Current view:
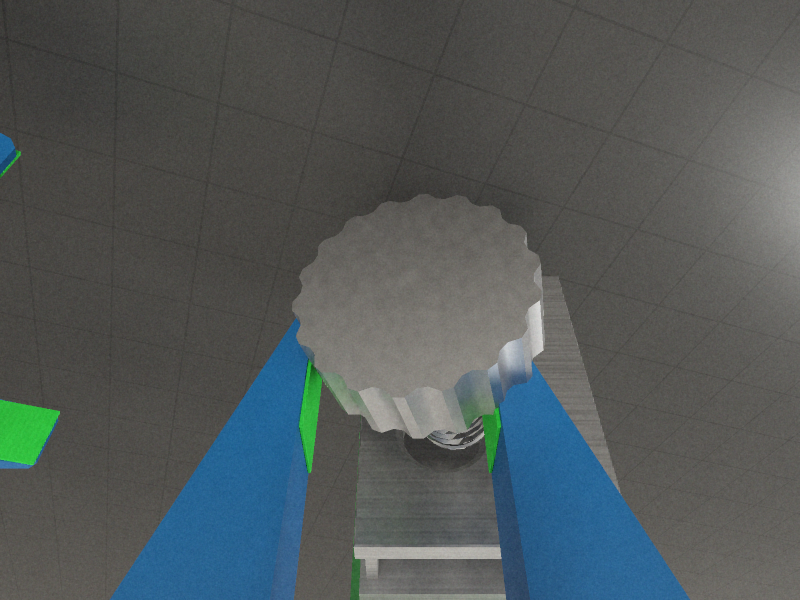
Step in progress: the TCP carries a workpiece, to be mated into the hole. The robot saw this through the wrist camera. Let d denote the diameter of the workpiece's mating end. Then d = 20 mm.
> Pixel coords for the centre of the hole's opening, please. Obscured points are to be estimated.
(442, 431)
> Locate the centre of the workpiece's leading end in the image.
(456, 415)
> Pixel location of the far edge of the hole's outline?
(445, 399)
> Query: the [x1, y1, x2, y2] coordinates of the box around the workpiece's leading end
[422, 385, 491, 448]
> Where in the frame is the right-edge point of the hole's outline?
(481, 435)
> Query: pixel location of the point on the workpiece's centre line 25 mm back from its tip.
(440, 367)
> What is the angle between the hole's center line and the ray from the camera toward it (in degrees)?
35
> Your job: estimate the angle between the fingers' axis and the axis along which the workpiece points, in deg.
80
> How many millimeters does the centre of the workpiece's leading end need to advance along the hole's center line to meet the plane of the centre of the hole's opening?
8.8 mm
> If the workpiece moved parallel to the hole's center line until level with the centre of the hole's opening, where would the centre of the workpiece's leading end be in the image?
(454, 435)
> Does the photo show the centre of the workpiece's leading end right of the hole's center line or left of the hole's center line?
Right
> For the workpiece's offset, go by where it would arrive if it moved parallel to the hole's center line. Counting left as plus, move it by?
3.3 mm
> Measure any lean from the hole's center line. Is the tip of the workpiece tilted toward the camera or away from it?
away
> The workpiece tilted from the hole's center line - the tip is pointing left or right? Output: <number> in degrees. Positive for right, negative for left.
+11
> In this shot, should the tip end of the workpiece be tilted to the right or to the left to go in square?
It should be tilted to the left.
